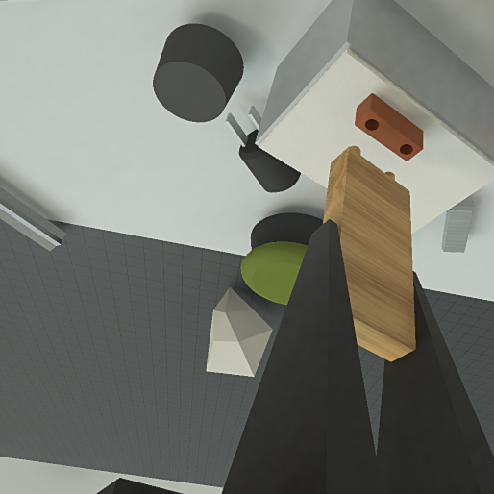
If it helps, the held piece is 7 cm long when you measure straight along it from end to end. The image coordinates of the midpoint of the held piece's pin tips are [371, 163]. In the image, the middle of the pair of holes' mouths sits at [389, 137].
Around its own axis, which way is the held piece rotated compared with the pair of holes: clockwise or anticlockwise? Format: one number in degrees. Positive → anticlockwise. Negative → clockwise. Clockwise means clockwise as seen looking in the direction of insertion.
-1.8
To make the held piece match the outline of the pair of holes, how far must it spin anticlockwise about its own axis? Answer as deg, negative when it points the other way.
1.8
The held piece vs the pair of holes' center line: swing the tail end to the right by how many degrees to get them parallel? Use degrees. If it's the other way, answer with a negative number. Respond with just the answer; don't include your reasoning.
-1.3
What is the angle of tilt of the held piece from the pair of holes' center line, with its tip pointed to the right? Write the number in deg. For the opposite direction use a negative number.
-1.3
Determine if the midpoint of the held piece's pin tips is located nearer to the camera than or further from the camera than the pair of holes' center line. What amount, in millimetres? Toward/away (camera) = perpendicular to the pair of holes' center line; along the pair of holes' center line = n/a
5.0 mm further
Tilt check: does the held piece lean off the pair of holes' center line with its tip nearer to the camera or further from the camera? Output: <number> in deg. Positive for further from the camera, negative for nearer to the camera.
4.4
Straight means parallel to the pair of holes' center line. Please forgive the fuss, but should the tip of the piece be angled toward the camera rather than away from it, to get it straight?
Yes
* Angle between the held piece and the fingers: 3.3°
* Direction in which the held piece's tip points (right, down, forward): [0.04, -0.72, 0.69]
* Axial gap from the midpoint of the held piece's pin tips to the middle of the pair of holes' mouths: 8.2 mm
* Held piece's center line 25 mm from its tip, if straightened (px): [367, 217]
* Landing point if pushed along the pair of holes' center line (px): [373, 147]
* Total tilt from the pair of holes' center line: 4.6°
